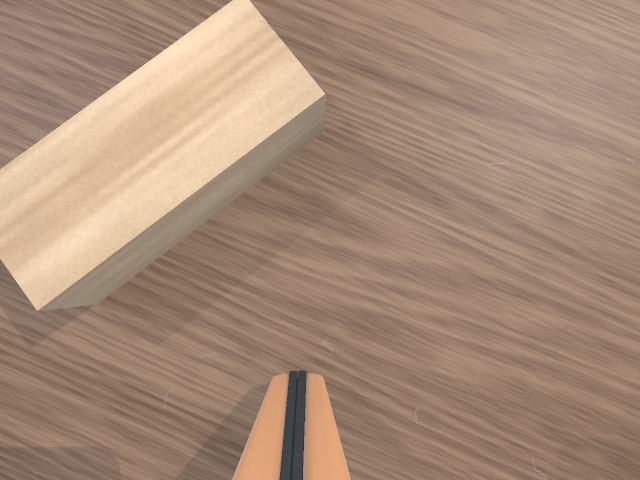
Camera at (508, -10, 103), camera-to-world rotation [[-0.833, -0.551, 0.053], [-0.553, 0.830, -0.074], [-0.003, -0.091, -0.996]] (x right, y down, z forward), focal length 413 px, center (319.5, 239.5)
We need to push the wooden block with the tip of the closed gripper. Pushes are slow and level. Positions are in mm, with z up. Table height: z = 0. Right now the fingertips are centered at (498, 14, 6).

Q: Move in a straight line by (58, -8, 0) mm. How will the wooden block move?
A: It slides, and turns clockwise by about 25° (seen from above).

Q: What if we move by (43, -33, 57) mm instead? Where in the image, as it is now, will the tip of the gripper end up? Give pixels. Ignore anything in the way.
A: (104, 23)

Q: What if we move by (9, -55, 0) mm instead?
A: (395, 173)

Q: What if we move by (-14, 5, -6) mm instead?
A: (338, 435)
